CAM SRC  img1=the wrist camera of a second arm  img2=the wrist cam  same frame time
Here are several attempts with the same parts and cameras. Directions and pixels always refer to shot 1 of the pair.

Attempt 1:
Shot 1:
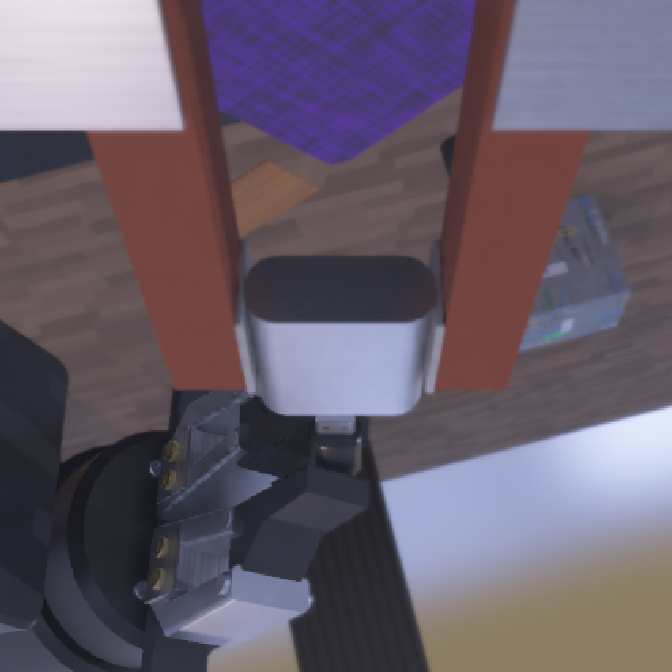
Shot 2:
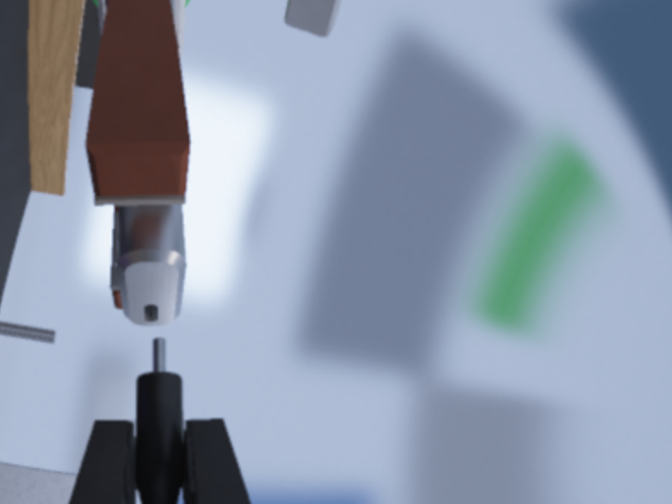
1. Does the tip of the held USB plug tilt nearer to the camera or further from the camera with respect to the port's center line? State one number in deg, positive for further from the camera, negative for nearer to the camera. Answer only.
0

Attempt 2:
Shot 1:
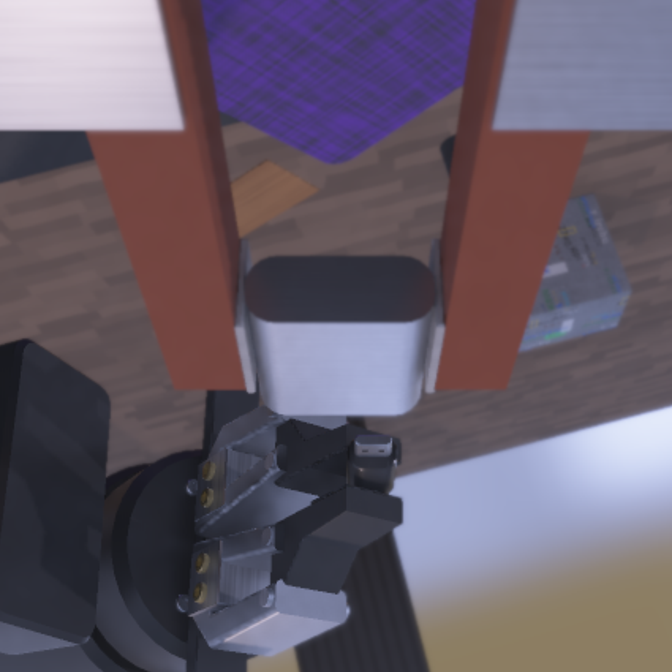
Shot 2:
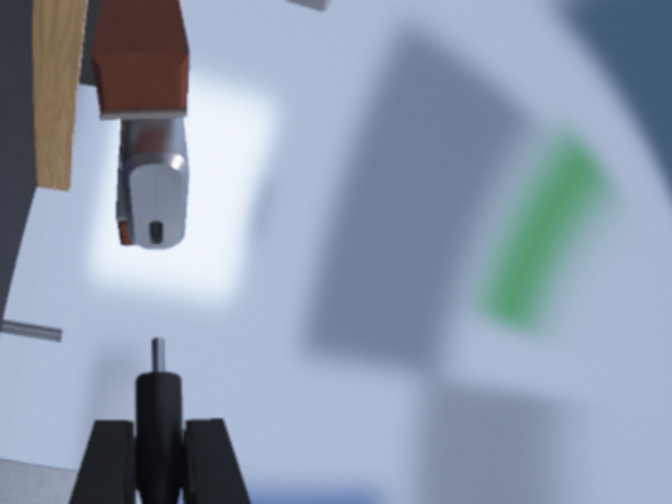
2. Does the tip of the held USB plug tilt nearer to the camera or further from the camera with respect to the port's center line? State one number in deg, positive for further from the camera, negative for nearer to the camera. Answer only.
0
